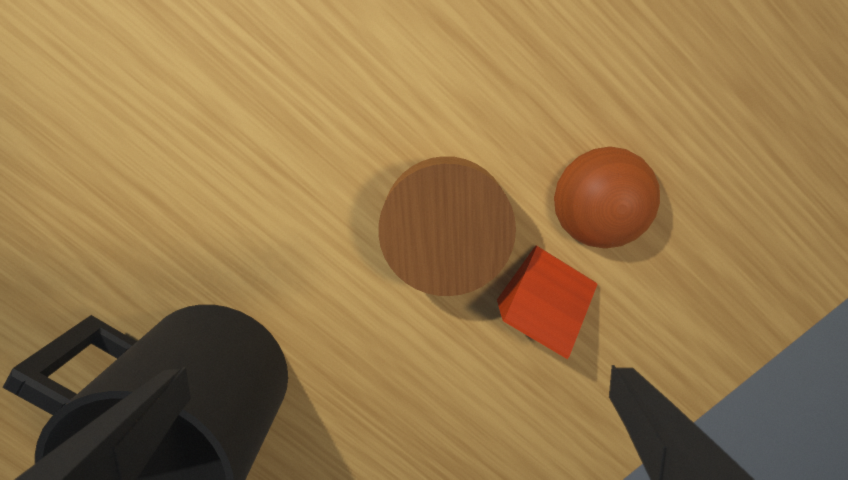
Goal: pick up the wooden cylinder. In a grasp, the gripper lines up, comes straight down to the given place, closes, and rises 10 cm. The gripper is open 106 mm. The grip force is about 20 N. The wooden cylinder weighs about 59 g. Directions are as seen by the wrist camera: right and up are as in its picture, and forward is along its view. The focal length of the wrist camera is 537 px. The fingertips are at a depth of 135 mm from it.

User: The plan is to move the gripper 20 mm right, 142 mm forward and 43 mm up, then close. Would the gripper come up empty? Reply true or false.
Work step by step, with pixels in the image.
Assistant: Open fingertips: (347, 227) and (553, 225)
Their height above the table: 17 mm
Way in: clear.
The fingers overlap it by 9 mm from their tips.
Width at the pads: 68 mm
Once gripped, the pads press on it head-on.
Weight: about 59 g
Center of mass: (446, 225), 1 mm horizontally from the middle of where it's gripped
The pads can hold that.
Answer: false

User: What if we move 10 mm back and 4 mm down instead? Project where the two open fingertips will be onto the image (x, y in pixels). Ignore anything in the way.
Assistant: (169, 411) and (625, 409)

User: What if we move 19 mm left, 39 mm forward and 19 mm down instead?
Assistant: (183, 408) and (510, 407)

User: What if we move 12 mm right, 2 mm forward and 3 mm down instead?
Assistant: (240, 394) and (655, 392)

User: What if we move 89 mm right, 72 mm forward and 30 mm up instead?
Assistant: (500, 256) and (778, 253)

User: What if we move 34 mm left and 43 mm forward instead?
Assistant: (143, 348) and (461, 346)
